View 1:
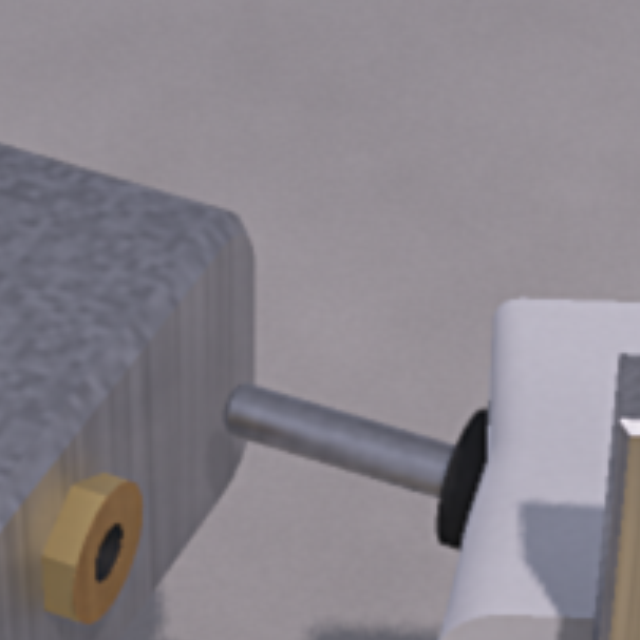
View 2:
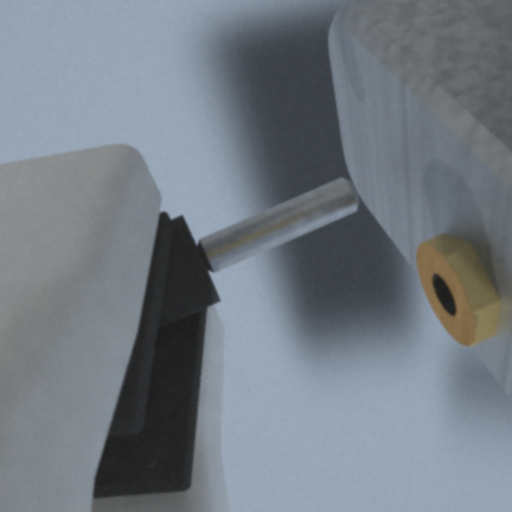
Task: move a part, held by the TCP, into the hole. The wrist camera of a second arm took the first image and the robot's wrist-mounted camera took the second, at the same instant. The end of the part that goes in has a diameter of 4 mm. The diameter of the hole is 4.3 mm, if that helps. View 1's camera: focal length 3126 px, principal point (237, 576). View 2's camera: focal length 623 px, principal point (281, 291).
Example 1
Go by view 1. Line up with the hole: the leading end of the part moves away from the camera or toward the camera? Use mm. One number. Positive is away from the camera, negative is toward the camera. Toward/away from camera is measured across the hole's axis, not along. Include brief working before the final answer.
View 1: tip at (231, 406), hole at (108, 552)
View 2: tip at (353, 192), hole at (444, 294)
Let g be the gap along the axis, d the offset away from view 1's camera, and s the offset downward in view 1
s ≈ -12.4 mm
In view 1 it looks 5.0 mm out along the axis: 0.94 g + 0.35 d + 0.01 s = 5.0
In view 2 it looks -14.1 mm across the axis (down is positive): -0.98 d + 0.22 s = -14.1
Solving: g = 1.1 mm, d = 11.6 mm
Answer: -11.6
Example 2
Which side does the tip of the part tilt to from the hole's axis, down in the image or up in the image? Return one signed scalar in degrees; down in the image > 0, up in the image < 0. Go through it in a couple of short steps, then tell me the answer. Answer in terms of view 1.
Tip at (231, 406)
10 mm back along its center line: (359, 445)
If it were straight, that would be at (359, 447)
The difference has a component of 1.7 px up in the image
At about 14.12 px/mm, that's 1.7 / 14.12 = 0.1 mm
Its back end leans asin(0.1 / 10) = 1° that way, so its tip points down in the image
Answer: 1
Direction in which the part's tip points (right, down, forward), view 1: [-0.90, -0.29, 0.32]
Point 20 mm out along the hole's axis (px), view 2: (244, 383)
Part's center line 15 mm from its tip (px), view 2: (227, 247)
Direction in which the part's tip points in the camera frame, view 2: [0.91, -0.40, 0.08]
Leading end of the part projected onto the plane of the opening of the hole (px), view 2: (362, 188)
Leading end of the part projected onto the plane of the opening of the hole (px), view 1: (218, 402)
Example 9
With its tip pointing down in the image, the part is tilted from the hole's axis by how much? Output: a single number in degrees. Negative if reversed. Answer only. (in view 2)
0
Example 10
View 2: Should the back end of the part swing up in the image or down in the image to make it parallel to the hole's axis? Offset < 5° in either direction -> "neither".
neither
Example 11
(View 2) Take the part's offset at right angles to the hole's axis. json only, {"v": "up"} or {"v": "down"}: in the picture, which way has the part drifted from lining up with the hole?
{"v": "up"}
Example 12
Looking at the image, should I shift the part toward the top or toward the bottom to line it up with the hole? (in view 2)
Shift it toward the bottom of the image.
